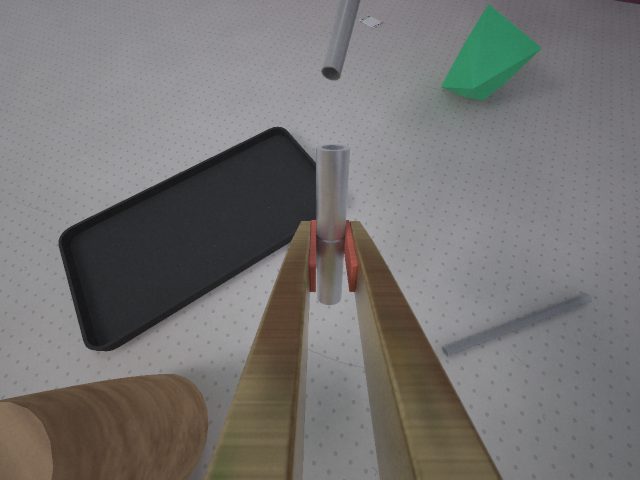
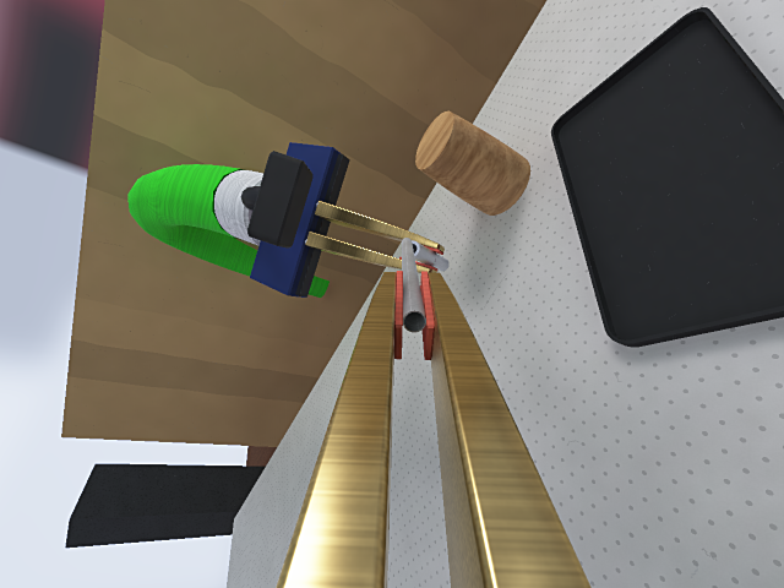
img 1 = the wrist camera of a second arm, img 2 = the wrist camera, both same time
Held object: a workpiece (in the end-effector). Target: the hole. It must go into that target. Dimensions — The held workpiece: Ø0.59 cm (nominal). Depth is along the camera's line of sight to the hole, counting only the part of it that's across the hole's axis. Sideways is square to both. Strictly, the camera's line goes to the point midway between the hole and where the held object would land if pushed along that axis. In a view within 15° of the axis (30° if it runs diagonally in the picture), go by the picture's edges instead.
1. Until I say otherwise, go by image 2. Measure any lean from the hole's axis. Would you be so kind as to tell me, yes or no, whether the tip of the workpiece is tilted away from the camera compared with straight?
Yes
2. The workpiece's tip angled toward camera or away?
away
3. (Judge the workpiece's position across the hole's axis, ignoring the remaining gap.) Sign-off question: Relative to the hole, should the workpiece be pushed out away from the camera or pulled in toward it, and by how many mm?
Out away from the camera, 5 mm
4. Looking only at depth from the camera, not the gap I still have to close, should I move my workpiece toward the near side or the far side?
Toward the far side.
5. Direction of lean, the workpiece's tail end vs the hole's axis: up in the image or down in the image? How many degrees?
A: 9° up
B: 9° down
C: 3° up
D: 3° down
B
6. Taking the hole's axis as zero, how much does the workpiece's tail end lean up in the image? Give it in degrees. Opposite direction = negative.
-9
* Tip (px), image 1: [330, 73]
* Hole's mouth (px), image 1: [333, 147]
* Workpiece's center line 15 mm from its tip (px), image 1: [343, 25]
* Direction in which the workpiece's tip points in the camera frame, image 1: [-0.25, 0.97, -0.03]
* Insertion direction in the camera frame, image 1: [0.00, 0.86, 0.51]
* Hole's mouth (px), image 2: [411, 248]
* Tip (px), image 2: [406, 242]
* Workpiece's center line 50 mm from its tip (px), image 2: [408, 262]
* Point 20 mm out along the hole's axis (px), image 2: [398, 241]
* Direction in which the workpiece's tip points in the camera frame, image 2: [0.03, -0.33, 0.94]
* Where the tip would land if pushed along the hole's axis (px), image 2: [419, 249]
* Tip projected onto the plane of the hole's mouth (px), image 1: [329, 143]
